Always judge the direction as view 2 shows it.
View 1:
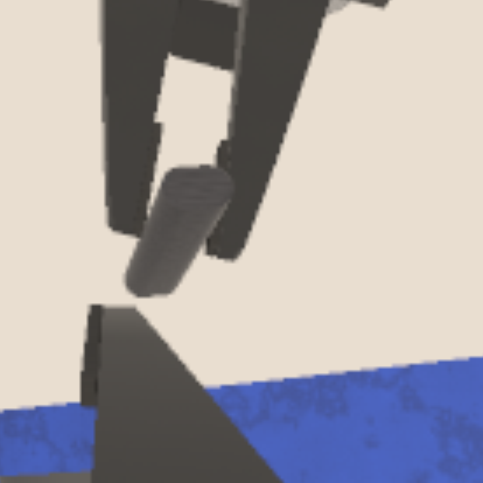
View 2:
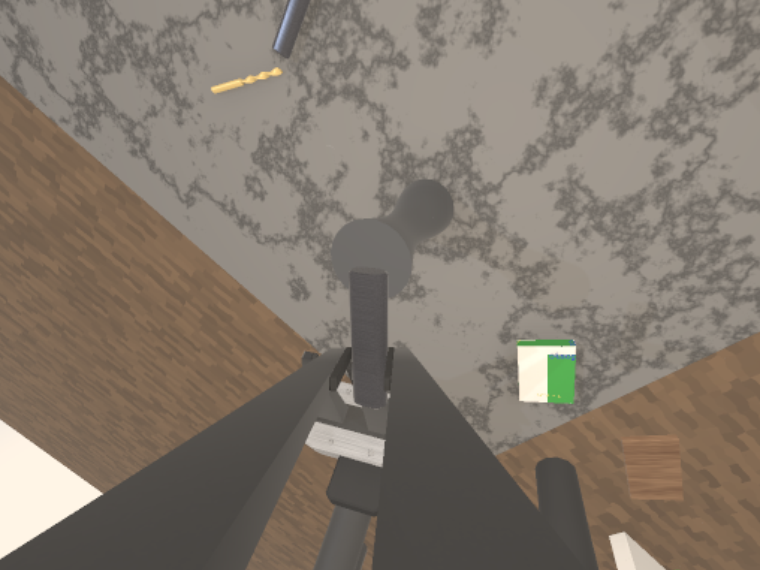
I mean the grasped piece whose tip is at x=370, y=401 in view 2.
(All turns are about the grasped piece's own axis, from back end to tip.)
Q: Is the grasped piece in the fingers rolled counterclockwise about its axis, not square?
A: No
